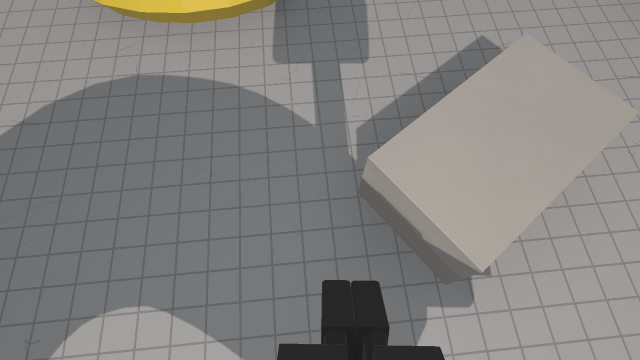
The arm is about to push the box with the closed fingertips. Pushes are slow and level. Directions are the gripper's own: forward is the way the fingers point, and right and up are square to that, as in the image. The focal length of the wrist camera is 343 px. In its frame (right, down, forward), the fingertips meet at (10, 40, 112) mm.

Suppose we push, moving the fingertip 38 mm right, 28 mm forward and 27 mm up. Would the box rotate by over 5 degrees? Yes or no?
No

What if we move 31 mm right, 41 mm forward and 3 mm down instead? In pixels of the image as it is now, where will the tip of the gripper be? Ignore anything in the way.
(412, 242)

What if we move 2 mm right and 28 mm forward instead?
(348, 253)

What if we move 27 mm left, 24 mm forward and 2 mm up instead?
(276, 253)

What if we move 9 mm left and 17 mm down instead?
(320, 342)

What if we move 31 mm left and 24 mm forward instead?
(265, 257)
